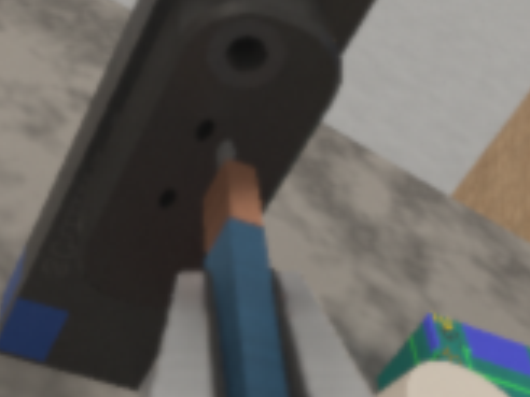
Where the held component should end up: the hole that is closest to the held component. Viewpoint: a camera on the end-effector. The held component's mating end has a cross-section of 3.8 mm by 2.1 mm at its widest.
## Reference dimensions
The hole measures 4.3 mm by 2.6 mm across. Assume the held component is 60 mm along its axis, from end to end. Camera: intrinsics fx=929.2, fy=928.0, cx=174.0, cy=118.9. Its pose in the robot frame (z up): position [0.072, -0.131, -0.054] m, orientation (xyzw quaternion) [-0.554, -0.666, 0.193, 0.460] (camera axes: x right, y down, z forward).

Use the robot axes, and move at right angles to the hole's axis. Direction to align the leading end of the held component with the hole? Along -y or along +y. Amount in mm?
3.0 mm -y
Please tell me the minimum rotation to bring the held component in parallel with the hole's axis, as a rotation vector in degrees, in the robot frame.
[0, 0, 0]
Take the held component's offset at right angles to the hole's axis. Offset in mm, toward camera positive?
-1.4 mm
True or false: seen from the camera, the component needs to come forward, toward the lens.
True
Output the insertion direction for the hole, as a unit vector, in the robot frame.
[-1.00, 0.02, 0.00]
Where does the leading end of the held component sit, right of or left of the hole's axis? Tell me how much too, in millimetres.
2.7 mm right
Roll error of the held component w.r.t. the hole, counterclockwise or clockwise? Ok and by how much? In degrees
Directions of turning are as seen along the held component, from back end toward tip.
Unclear from this view: somewhere between 27.0° clockwise and 10.0° counterclockwise. A closer look or another angle would help.
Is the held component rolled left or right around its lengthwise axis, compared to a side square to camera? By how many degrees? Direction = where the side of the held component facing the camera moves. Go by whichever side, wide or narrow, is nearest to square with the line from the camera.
Hard to tell from this view: probably between 12.0° right and 49.0° right. A closer look or another angle would help.
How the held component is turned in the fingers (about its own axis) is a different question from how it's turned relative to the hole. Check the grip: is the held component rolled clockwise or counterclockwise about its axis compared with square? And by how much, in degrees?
Hard to tell from this view: probably between 37.0° clockwise and 0.0°. A closer look or another angle would help.
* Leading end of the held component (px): [224, 149]
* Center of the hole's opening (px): [204, 130]
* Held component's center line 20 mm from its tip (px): [233, 237]
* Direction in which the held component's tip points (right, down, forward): [-0.02, -0.55, 0.84]
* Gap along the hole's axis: 3.5 mm
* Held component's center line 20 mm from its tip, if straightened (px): [234, 238]
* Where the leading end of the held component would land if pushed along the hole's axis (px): [223, 136]
